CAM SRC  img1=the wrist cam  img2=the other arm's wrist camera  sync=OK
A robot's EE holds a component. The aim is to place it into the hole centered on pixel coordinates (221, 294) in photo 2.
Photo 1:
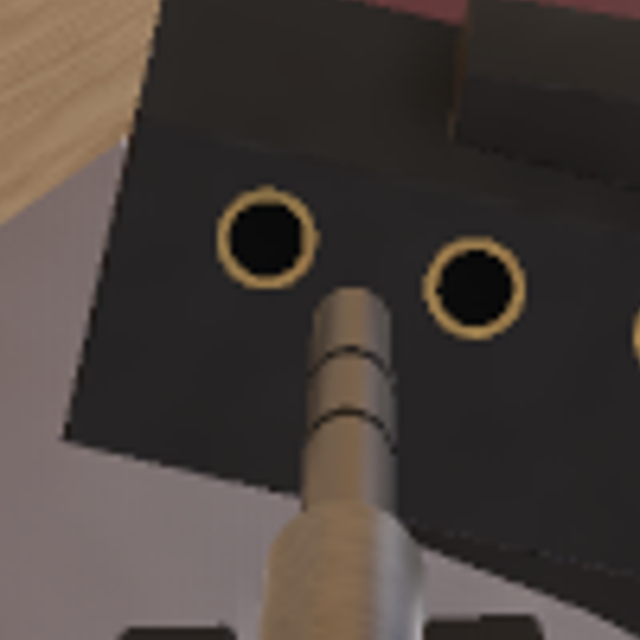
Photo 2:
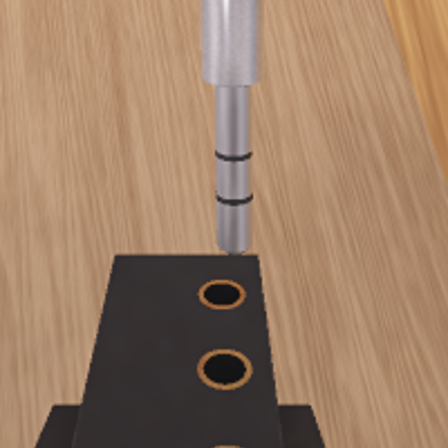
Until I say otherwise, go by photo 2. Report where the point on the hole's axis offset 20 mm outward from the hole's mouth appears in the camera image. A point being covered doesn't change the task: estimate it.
x=222, y=189

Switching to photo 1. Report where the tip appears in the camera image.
x=352, y=320

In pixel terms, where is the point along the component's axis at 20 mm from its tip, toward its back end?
x=347, y=483

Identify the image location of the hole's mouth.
x=266, y=239

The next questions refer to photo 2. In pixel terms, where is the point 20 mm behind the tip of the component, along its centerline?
x=233, y=133

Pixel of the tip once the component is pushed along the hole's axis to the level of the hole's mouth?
x=234, y=320

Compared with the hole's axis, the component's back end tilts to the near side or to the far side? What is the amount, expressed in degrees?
1° to the far side

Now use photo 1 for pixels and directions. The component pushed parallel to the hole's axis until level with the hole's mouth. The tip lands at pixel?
x=351, y=235

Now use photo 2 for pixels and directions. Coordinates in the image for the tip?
x=234, y=247

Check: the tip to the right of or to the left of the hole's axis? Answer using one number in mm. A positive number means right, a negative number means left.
2

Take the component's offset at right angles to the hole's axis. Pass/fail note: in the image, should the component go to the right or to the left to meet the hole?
To the left

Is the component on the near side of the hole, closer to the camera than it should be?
Yes

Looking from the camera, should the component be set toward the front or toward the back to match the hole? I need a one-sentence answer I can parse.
It should be set toward the back.

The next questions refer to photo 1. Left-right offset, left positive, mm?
-7 mm

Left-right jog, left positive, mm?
7 mm
